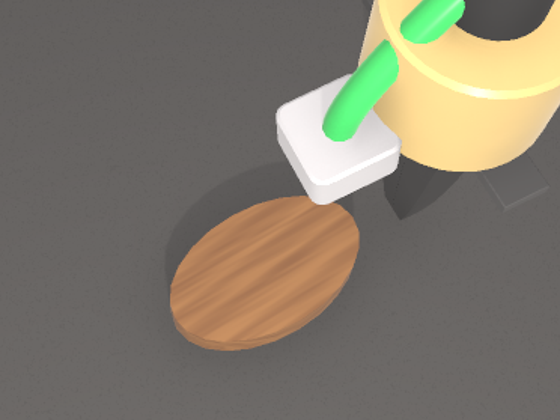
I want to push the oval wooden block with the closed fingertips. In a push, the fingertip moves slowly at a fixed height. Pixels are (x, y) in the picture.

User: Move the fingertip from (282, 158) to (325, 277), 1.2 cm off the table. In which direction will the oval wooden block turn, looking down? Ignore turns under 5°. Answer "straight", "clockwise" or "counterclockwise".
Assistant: clockwise
